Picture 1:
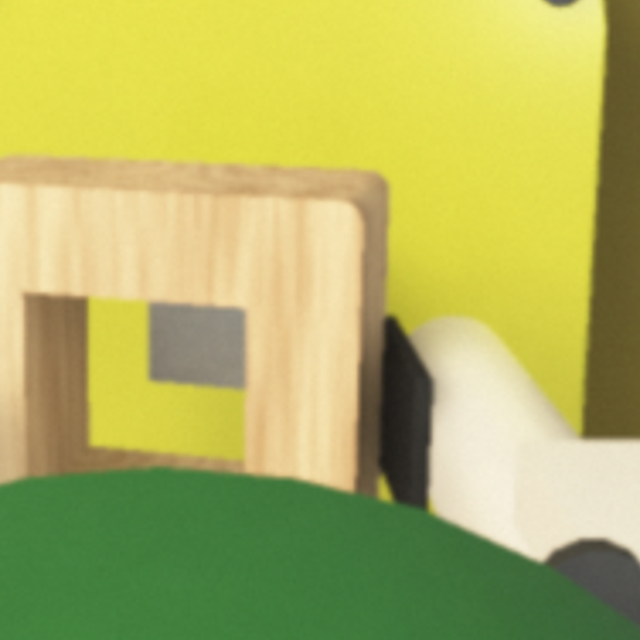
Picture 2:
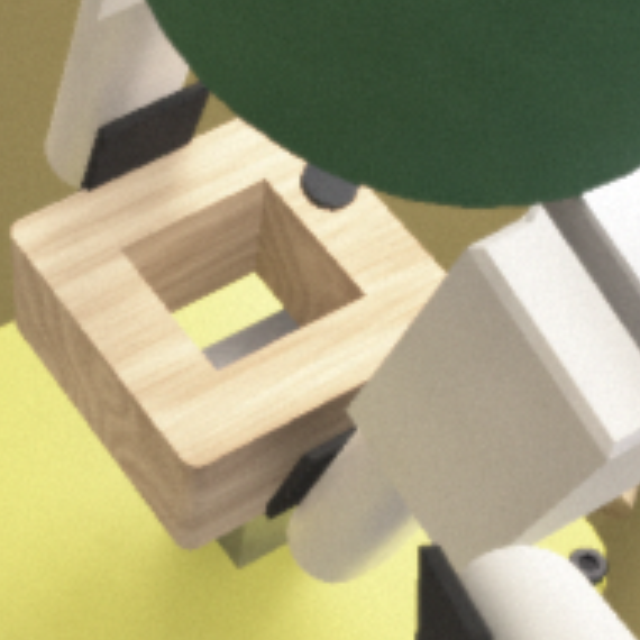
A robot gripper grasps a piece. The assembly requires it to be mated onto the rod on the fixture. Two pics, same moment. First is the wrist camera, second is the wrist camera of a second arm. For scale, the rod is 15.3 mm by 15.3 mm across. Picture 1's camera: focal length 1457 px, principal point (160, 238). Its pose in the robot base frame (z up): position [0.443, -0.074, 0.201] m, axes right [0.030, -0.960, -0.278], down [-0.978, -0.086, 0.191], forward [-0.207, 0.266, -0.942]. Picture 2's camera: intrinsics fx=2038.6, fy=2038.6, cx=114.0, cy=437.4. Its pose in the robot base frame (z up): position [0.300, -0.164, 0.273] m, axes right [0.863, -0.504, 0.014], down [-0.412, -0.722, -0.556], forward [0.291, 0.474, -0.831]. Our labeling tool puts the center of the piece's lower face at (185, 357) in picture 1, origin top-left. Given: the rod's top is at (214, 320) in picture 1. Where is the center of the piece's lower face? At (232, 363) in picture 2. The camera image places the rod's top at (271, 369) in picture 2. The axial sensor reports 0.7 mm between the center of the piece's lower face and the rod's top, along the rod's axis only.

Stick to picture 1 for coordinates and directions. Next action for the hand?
Shift the piece 3 mm right and 4 mm toward the top of the picture. Then guide it straight on.

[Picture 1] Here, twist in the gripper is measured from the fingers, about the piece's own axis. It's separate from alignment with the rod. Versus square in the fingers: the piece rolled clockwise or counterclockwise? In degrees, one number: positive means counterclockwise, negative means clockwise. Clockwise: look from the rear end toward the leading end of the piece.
0
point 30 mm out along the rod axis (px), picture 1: (134, 401)
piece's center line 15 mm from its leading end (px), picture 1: (146, 397)
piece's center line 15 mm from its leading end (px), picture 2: (239, 294)
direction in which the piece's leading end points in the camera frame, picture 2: [-0.01, 0.56, 0.83]
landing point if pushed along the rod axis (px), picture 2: (231, 366)
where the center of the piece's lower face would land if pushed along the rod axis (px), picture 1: (187, 355)
